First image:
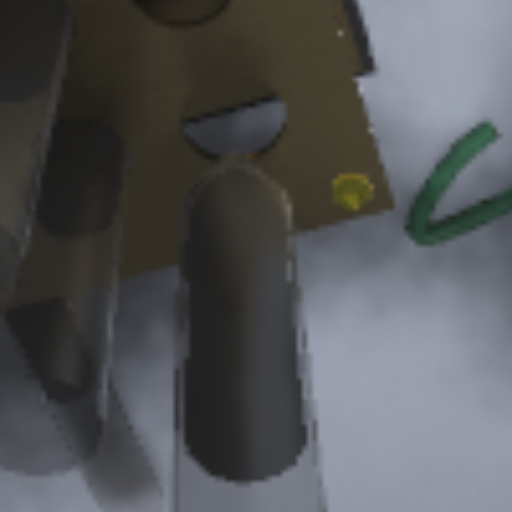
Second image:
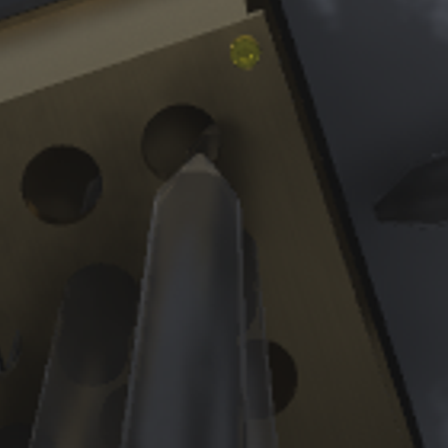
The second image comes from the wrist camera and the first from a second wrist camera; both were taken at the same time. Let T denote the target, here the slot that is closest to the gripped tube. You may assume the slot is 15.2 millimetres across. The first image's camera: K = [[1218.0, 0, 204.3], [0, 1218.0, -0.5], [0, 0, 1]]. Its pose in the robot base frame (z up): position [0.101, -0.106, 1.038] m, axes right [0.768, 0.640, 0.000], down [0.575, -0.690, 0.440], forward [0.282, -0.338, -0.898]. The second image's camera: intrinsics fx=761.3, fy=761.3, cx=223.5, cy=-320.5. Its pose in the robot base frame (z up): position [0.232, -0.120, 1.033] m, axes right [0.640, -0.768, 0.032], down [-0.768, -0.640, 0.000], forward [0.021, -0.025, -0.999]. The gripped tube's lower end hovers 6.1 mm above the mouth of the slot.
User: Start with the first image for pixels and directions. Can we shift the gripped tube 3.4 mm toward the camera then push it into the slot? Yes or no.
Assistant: Yes. It's already straight, so go ahead.
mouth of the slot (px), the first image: (232, 119)
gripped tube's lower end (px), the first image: (234, 163)
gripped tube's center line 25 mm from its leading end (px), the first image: (238, 273)
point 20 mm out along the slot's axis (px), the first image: (235, 201)
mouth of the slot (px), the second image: (181, 144)
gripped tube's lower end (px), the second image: (199, 164)
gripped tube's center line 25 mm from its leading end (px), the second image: (193, 272)
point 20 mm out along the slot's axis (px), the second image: (178, 219)
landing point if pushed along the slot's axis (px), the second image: (199, 143)
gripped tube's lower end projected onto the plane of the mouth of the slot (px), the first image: (233, 139)
